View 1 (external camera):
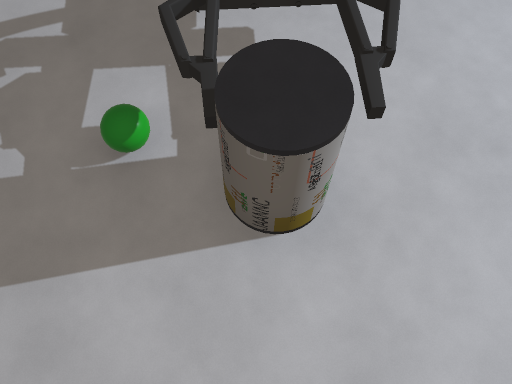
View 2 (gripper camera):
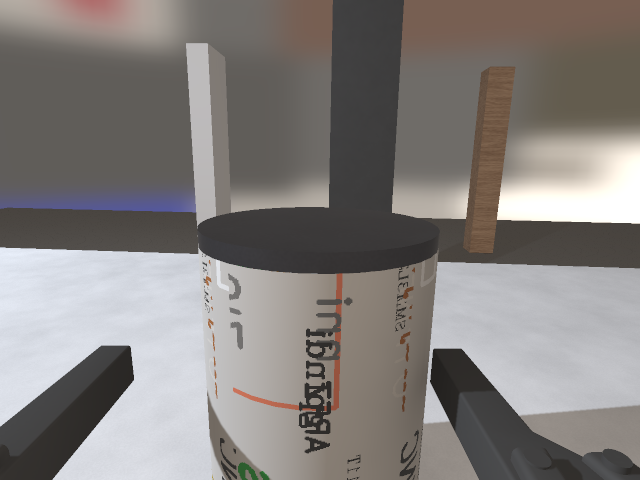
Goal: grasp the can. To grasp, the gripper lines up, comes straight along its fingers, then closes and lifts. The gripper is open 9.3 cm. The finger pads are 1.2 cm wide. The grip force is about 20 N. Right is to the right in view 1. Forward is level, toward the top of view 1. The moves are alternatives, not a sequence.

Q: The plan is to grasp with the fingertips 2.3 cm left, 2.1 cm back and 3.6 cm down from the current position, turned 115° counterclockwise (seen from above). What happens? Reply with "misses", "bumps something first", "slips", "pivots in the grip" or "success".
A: bumps something first

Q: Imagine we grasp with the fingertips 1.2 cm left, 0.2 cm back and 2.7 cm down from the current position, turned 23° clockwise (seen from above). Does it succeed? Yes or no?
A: Yes
